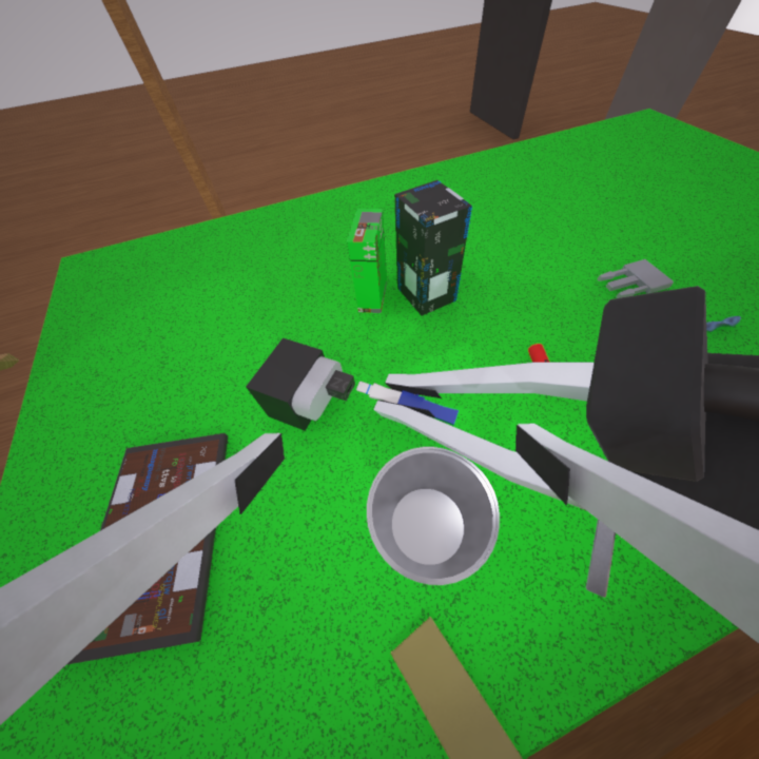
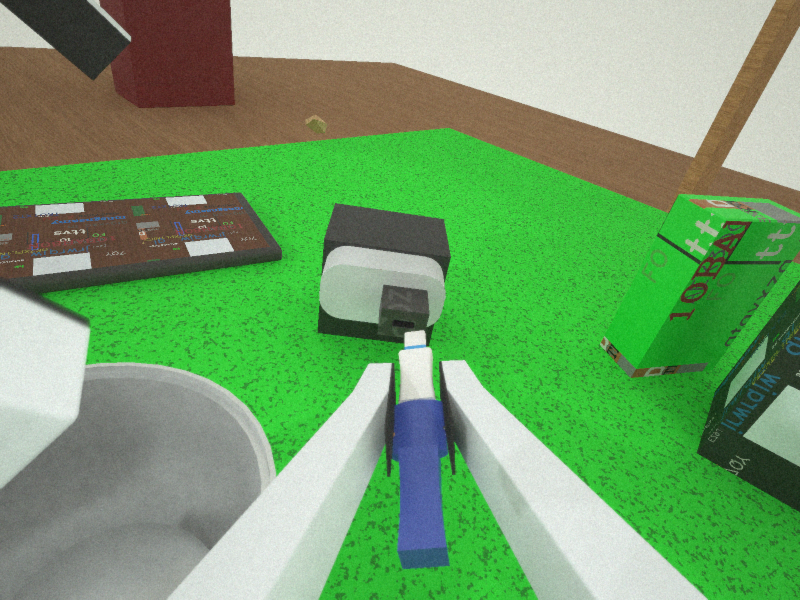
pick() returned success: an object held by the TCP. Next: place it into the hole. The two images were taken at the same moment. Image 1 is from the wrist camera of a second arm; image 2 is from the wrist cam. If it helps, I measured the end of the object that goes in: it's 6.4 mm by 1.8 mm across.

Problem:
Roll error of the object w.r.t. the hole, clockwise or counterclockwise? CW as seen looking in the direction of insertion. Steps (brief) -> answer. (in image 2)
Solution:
Across its tip, its midline runs from (404, 334) to (425, 332)
Matched to the hole, that would run from (404, 332) to (425, 334)
So it's rolled about 18° counterclockwise
Answer: Counterclockwise
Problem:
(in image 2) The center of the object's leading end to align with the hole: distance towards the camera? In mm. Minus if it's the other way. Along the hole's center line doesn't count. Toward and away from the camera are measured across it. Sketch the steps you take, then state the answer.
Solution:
Image 2: tip at (414, 333), hole at (403, 324)
Image 1: tip at (358, 385), hole at (349, 388)
Let g be the gap along the axis, d the offset away from image 2's camera, and s the offset to the right in image 2
s ≈ 3.6 mm
In image 2 it looks 2.8 mm out along the axis: 0.6 g + 0.8 d - 0.02 s = 2.8
In image 1 it looks 5.1 mm out along the axis: 0.94 g + 0.34 d + 0.1 s = 5.1
Solving: g = 5.1 mm, d = -0.3 mm
Answer: -0.3
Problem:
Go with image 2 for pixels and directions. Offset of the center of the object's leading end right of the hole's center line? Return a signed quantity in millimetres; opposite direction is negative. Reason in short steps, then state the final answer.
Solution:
Tip at (414, 333), hole at (403, 324)
Gap along the axis ≈ 5.1 mm
Pushed straight in, it lands at (414, 323)
Its miss has a component of 11.3 px right
Scale that way ≈ 3.14 px/mm
Offset = 11.3 / 3.14 = 3.6 mm
Answer: 3.6
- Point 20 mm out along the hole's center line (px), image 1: (376, 397)
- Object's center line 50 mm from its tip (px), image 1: (428, 409)
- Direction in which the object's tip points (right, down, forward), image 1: [-0.92, -0.30, 0.25]
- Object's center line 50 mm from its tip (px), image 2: (420, 475)
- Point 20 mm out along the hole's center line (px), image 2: (403, 367)
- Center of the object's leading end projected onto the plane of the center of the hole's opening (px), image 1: (351, 383)
